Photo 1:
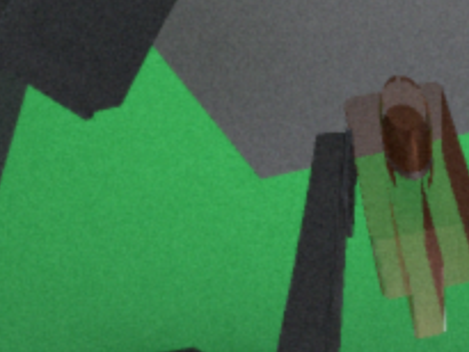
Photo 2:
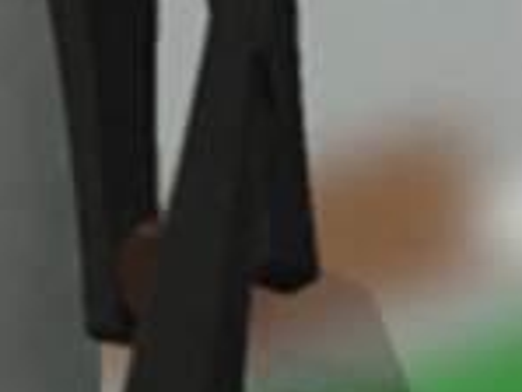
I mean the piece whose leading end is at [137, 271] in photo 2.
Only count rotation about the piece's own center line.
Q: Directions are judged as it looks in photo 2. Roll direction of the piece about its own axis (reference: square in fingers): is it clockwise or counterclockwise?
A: counterclockwise
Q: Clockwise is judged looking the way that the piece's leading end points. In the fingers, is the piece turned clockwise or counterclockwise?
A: clockwise
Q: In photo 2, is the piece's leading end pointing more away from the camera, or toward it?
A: toward
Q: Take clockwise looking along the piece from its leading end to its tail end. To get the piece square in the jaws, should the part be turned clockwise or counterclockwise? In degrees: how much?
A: 12° clockwise
